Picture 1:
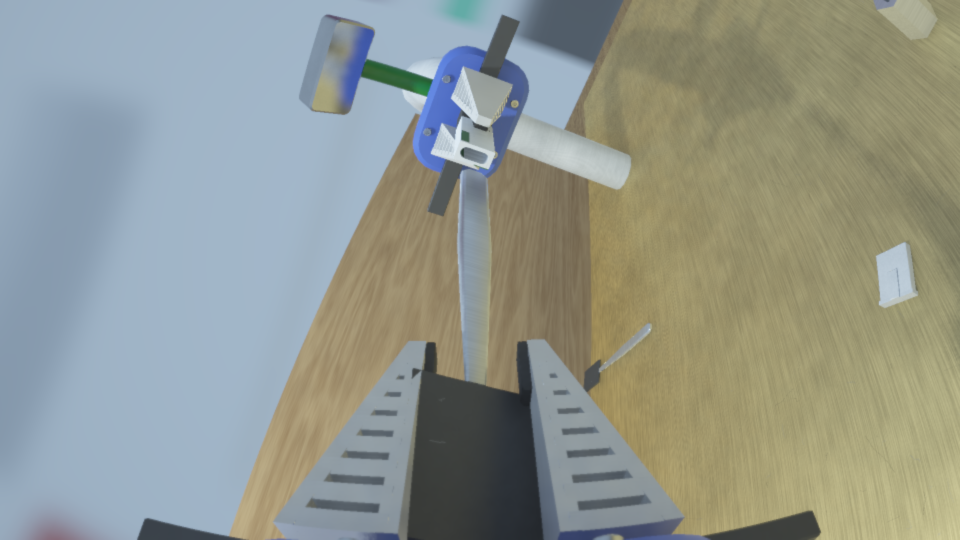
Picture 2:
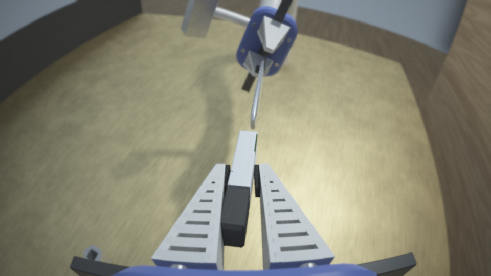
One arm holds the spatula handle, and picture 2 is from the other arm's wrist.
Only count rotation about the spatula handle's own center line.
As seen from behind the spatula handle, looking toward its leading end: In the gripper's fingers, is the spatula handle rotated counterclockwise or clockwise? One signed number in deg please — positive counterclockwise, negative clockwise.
-21.4

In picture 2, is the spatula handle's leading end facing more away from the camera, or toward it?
Toward

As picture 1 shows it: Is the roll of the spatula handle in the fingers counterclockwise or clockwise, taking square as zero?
Clockwise

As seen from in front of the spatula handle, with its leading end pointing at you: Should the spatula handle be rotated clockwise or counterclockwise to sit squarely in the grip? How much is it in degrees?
21.4° clockwise
